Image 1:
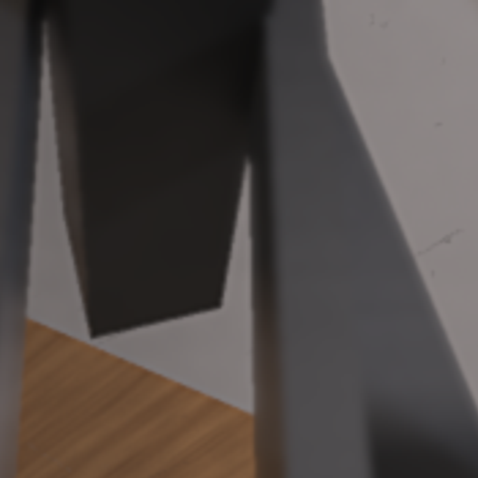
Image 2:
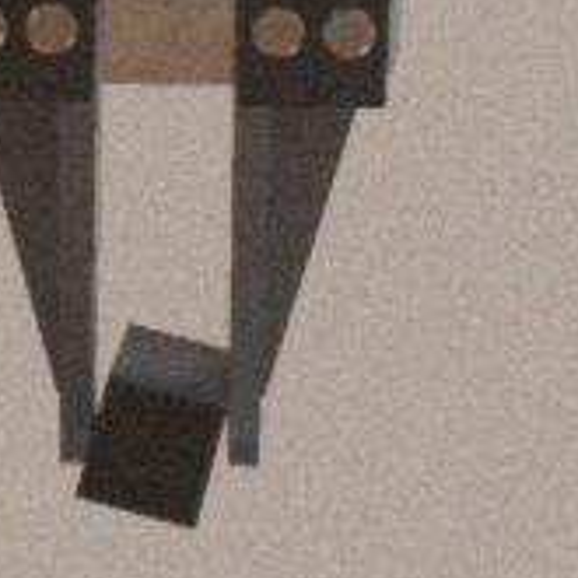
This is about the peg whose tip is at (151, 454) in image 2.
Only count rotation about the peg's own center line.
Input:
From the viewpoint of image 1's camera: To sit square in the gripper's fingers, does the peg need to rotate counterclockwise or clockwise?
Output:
Clockwise
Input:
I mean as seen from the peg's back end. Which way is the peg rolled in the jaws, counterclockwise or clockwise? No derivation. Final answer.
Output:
Counterclockwise
